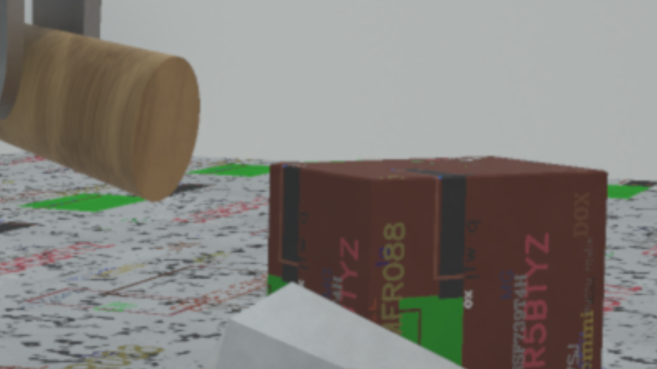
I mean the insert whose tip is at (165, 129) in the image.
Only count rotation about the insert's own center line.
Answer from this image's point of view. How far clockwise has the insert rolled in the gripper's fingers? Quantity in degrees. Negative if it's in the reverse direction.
+9
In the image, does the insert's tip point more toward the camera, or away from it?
toward
